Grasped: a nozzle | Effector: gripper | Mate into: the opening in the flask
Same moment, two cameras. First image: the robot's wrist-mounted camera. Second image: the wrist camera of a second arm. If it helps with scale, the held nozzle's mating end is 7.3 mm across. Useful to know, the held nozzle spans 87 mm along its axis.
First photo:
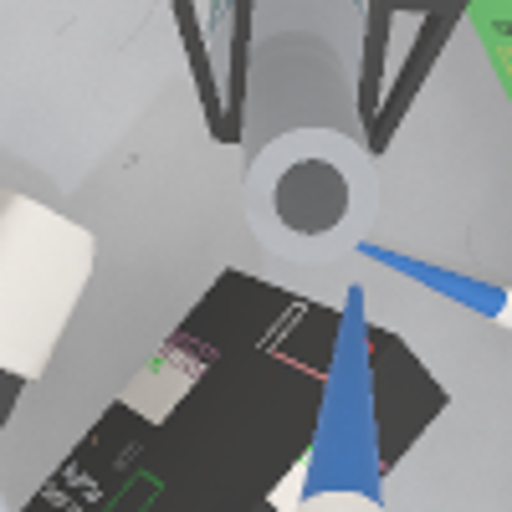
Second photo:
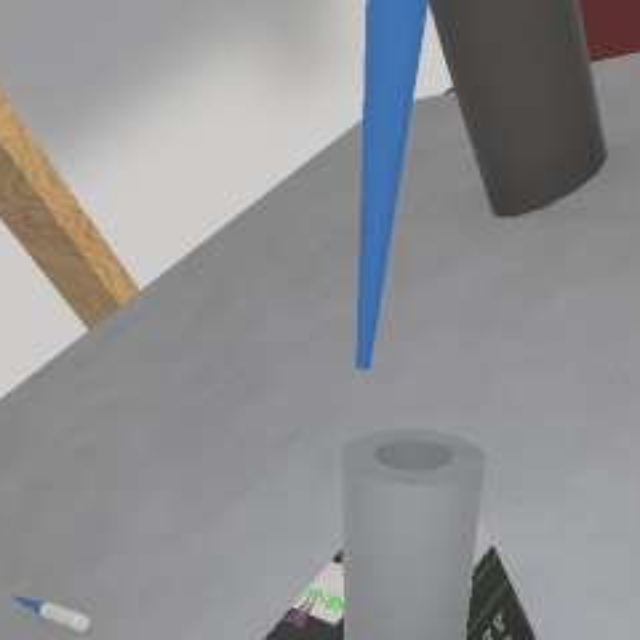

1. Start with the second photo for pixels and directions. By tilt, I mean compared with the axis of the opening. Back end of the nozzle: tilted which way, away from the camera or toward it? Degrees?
Away from the camera, 4°
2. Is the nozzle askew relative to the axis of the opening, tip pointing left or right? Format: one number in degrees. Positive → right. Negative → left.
-5
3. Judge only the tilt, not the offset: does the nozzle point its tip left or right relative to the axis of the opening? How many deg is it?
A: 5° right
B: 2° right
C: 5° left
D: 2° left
C
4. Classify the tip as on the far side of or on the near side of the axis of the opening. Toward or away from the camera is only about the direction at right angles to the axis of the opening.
Far side
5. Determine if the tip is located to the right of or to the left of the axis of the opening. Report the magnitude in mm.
5.4 mm left
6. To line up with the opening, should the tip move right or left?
Right
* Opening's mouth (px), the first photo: (311, 197)
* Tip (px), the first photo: (355, 290)
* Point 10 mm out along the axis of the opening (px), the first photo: (316, 228)
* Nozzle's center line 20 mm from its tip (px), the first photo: (349, 379)
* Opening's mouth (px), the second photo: (413, 455)
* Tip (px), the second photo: (362, 368)
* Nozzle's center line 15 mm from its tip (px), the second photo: (378, 198)
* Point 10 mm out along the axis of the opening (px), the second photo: (418, 351)
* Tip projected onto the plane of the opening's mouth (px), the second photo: (362, 428)
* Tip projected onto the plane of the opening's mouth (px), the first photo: (351, 268)
